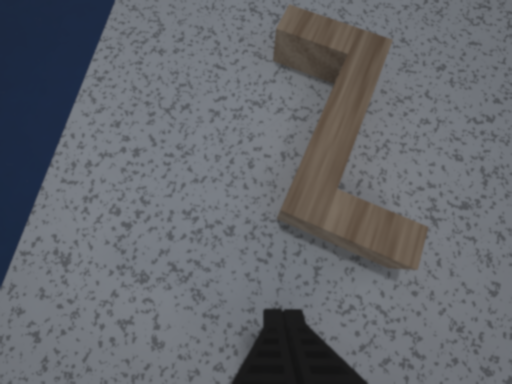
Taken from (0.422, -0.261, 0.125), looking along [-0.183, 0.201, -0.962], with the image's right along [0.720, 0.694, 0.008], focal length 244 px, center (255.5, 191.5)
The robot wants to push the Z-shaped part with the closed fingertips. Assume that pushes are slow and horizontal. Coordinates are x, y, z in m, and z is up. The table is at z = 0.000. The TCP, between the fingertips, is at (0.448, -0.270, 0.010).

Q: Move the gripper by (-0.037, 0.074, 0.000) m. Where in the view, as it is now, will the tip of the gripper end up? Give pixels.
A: (326, 152)

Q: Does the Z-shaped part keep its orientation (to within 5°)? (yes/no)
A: yes
